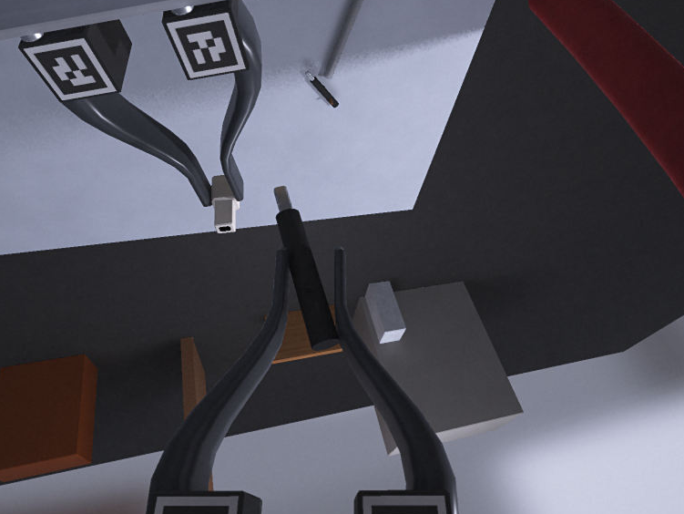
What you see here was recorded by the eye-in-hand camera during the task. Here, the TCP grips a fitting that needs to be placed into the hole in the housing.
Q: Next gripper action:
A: Tilt the fitting's tail end 9 degrees left, pivoting on its tip. Shift the fitting 18.9 mm left and 33.3 mm farther from the camera. Then push it straight in.
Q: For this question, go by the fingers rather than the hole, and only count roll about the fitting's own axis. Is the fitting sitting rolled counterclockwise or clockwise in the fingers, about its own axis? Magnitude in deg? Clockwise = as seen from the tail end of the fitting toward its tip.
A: Hard to tell from this view: somewhere between 27 degrees clockwise and 8 degrees counterclockwise. I'd look again from closer, or from another side.
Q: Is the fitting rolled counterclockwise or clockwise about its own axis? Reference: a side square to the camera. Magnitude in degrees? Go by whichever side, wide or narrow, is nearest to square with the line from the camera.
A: Hard to tell from this view: somewhere between 8 degrees clockwise and 27 degrees counterclockwise. A closer look or another angle would help.
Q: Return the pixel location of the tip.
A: (279, 189)
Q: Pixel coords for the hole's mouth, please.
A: (224, 228)
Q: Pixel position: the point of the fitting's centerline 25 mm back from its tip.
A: (298, 253)
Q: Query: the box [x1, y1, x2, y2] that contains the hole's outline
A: [218, 226, 231, 231]
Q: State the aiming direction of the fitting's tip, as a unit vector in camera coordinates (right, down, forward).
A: [-0.28, -0.81, 0.52]
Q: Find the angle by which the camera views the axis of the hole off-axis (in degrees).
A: 54
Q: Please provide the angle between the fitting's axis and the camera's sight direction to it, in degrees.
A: 49
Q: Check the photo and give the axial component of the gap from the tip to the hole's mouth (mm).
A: 9.2
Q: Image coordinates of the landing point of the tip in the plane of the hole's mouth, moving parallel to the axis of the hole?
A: (278, 167)
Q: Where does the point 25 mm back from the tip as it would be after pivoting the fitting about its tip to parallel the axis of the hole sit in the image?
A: (284, 256)
